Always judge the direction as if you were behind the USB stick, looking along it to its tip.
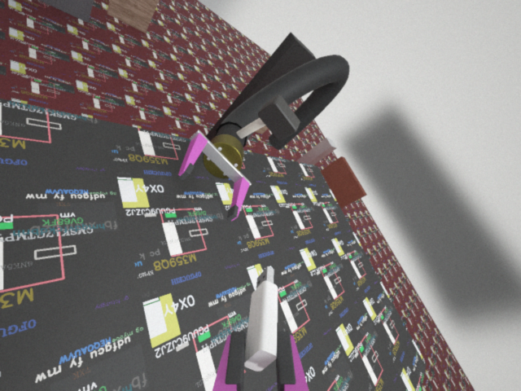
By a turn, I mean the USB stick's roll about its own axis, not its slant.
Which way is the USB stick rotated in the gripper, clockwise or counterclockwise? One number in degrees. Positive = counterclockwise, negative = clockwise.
-31
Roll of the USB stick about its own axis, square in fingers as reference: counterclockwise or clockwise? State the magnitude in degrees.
Clockwise, 31 degrees
